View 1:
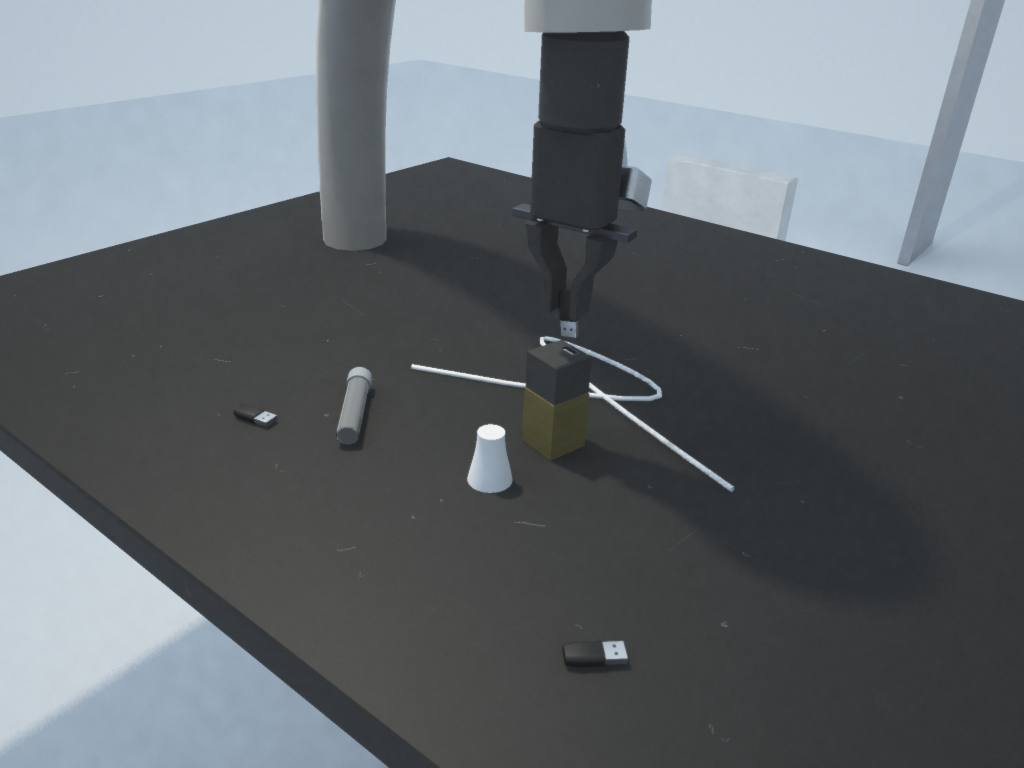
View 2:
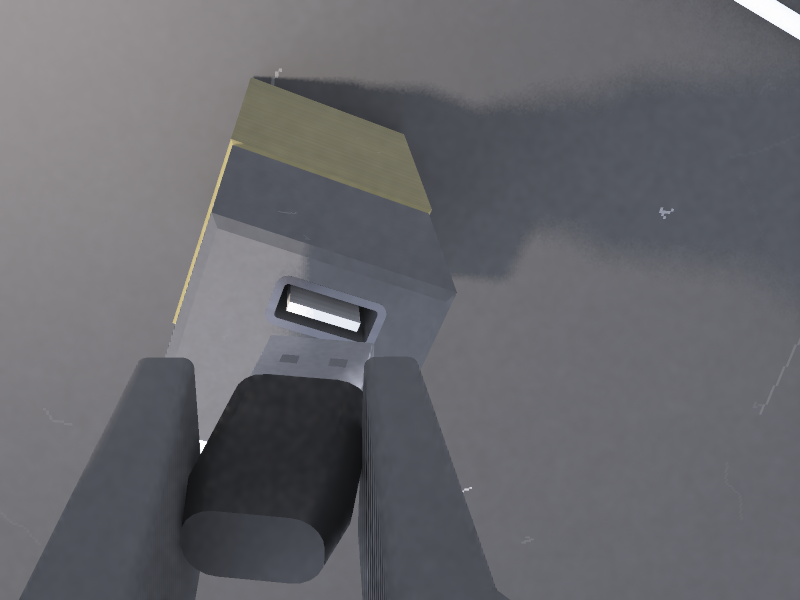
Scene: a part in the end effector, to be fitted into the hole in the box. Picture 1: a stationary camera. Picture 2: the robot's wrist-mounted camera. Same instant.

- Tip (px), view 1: (570, 336)
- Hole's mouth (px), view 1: (569, 350)
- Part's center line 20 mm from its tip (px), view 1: (568, 308)
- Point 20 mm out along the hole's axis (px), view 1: (571, 324)
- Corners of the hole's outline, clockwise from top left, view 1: (561, 347), (566, 346), (577, 352), (572, 354)
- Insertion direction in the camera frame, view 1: [-0.03, 0.87, 0.49]
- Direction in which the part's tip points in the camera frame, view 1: [0.08, 0.93, 0.36]
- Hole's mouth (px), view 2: (326, 314)
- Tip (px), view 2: (322, 355)
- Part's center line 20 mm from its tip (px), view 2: (286, 453)
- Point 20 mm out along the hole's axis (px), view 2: (329, 402)
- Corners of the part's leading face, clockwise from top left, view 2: (270, 333), (374, 342), (373, 376), (271, 368)
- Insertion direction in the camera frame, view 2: [-0.10, -0.45, 0.89]
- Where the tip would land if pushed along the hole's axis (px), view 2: (321, 311)
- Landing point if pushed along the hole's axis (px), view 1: (568, 349)

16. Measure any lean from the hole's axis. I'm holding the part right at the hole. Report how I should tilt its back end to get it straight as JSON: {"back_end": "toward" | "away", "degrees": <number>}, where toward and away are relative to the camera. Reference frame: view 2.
{"back_end": "away", "degrees": 4}

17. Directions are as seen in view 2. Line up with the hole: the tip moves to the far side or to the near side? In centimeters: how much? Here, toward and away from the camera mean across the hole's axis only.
0.0 cm

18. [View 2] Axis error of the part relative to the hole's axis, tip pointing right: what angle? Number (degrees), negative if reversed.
+10

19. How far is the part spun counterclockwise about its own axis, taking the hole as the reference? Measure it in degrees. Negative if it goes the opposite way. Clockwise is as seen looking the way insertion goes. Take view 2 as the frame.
+19

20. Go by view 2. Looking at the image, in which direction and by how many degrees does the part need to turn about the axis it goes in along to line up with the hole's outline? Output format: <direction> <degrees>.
clockwise 19
